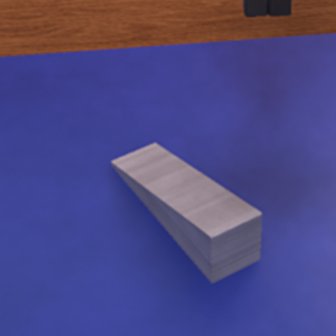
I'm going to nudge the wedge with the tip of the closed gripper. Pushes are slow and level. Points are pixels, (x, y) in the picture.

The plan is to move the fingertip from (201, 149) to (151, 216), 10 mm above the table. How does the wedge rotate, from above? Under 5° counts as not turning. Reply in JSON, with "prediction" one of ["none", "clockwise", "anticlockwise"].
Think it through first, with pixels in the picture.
In the picture, it goes mostly down.
The center of mass is at (195, 211).
The push's line passes left of the center of mass.
Pushing down, left of the center of mass, turns it counterclockwise.
Answer: {"prediction": "anticlockwise"}
